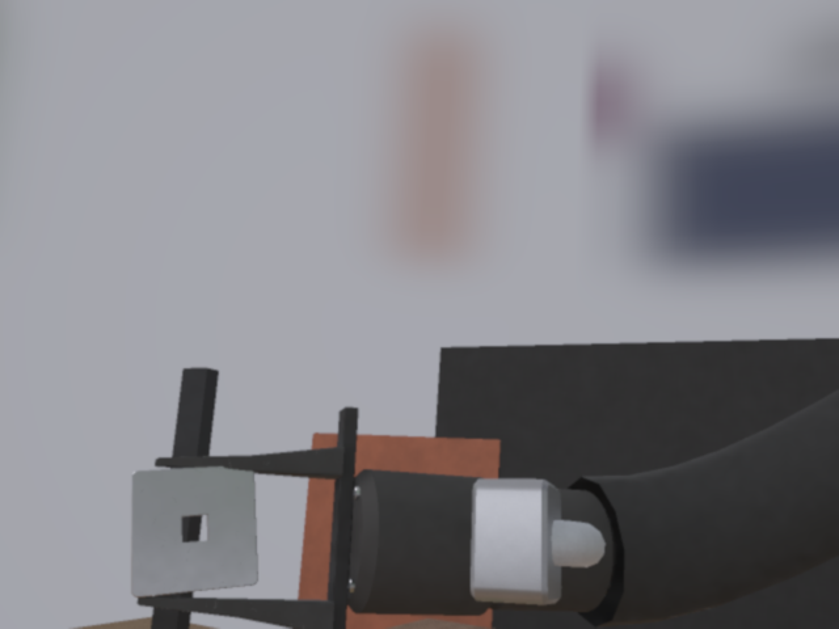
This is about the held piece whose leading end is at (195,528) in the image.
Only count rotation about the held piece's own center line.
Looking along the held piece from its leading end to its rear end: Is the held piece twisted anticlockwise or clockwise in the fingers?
Anticlockwise

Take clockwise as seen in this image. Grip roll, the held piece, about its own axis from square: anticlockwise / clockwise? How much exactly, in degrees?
Anticlockwise, 7 degrees

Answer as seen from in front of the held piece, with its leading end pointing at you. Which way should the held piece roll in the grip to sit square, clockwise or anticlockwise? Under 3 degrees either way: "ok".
Clockwise

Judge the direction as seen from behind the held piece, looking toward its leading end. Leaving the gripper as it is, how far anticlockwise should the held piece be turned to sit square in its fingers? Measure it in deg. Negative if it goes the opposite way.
+7
